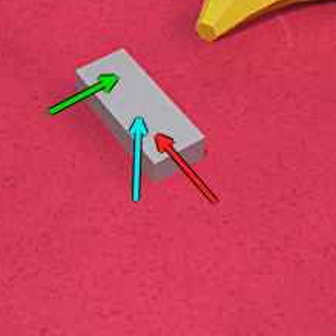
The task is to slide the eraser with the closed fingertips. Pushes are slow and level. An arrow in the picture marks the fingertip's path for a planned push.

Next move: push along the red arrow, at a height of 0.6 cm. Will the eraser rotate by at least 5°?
No.
